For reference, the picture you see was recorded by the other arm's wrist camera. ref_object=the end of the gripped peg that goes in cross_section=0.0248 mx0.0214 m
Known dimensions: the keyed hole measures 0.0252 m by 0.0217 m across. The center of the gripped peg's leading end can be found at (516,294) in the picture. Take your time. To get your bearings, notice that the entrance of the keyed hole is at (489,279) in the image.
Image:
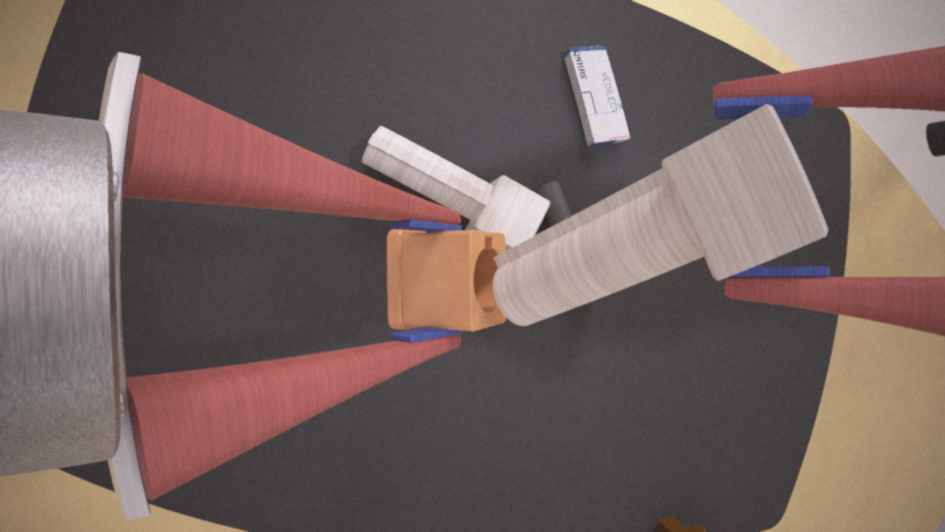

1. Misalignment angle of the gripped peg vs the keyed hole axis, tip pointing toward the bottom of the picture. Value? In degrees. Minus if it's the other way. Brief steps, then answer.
Tip at (516,294)
50 mm back along its center line: (649,235)
If it were straight, that would be at (671,297)
The difference has a component of 59.9 px toward the top of the picture
At about 3.58 px/mm, that's 59.9 / 3.58 = 16.7 mm
Its tail end leans asin(16.7 / 50) = 20° that way, so its tip points toward the bottom of the picture
Final answer: 20

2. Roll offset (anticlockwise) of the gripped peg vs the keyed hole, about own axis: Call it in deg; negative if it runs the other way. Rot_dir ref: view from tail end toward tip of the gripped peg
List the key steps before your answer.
Across its tip, its midline runs from (500,260) to (532,328)
Matched to the keyed hole, that would run from (505,259) to (528,330)
So it's rolled about 12° anticlockwise
Final answer: 12

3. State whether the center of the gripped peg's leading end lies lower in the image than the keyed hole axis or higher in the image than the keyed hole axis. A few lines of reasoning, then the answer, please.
Tip at (516,294), keyed hole at (489,279)
Gap along the axis ≈ 10.3 mm
Pushed straight in, it lands at (489,293)
Its miss has a component of 14.1 px toward the bottom of the picture
Scale that way ≈ 2.96 px/mm
Offset = 14.1 / 2.96 = 4.8 mm
Final answer: Lower

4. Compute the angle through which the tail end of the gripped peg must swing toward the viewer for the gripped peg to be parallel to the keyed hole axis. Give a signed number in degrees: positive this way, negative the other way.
-17
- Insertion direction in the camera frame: [-0.87, 0.00, 0.49]
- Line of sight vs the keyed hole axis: 63 degrees
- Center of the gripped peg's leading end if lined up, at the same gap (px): (517,279)
